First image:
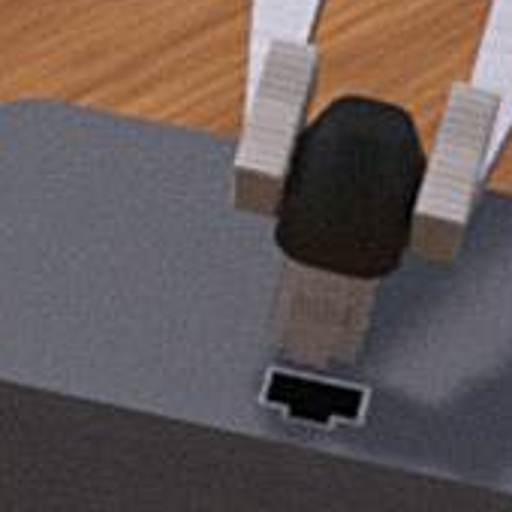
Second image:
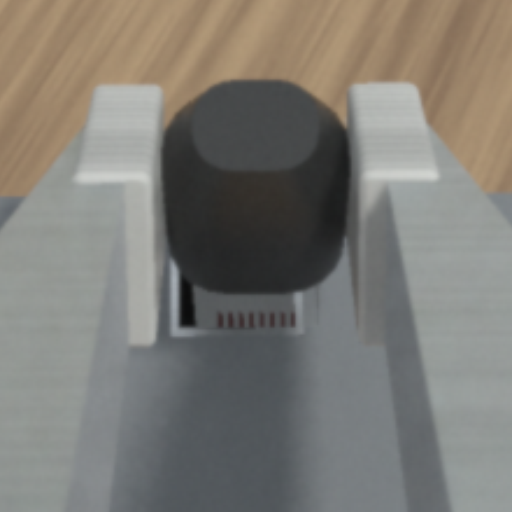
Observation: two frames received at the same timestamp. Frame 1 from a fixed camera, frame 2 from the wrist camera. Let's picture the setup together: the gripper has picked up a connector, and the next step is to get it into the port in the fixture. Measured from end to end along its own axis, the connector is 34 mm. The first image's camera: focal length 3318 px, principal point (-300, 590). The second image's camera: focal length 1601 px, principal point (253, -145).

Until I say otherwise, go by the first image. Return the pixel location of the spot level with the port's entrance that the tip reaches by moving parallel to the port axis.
(304, 381)

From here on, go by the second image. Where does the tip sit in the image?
(256, 295)

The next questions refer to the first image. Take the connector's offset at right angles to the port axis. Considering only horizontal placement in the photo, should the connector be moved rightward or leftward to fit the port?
It should be moved rightward.

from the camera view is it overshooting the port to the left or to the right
to the left

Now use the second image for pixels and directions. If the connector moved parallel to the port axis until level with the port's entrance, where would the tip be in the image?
(254, 320)

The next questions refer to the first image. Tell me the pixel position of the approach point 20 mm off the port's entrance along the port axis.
(341, 267)

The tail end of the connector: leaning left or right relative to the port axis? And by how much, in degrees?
right, 2°

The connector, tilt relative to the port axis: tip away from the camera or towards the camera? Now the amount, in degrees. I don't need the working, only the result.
away, 2°

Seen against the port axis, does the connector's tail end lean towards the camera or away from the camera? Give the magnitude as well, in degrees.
towards, 2°

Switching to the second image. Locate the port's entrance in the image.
(236, 295)

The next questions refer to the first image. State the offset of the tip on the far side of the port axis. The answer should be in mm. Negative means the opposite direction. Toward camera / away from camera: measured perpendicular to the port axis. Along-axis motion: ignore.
2.8

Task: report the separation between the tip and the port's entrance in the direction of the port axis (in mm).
6.6 mm

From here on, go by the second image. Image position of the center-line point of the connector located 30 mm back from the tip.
(255, 148)

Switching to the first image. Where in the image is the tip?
(313, 339)

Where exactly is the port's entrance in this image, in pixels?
(314, 395)

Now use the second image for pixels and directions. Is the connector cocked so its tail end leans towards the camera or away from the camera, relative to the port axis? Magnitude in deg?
away, 1°
